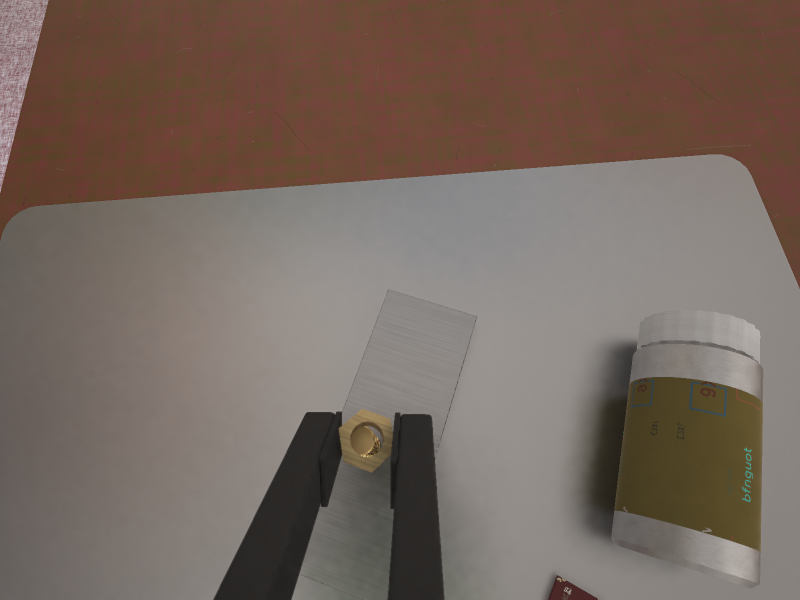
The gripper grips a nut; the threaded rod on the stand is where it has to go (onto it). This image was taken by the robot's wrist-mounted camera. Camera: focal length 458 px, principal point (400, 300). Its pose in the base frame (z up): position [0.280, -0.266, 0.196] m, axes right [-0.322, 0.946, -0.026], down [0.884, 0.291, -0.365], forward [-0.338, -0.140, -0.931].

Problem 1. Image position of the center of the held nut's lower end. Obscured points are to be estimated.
(366, 442)
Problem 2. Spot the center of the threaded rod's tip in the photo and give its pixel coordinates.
(360, 440)
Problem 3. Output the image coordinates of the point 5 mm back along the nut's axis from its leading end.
(367, 440)
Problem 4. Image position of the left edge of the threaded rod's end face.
(345, 440)
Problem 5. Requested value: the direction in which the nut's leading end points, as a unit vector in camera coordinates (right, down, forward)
[-0.08, 0.41, 0.91]
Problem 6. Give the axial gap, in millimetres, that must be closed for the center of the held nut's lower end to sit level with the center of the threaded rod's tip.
Unclear when looking along the axis: probably 2 to 18 mm. A side view would help.
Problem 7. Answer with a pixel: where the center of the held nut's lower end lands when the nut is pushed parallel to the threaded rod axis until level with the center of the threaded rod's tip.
(367, 443)
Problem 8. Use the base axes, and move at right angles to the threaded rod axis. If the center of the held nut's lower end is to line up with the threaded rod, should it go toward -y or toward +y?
-y
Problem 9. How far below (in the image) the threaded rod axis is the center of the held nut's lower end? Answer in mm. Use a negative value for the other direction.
1
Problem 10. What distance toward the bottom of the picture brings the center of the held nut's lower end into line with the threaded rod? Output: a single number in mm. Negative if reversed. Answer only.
-1
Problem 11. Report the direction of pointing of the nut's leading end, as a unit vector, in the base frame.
[0.08, -0.09, -0.99]
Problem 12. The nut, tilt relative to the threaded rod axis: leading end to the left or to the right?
left
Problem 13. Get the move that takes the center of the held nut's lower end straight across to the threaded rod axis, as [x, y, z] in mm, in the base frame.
[-0.1, -2.8, 0.0]
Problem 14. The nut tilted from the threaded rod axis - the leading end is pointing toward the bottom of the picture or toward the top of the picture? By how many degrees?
down, 3 degrees
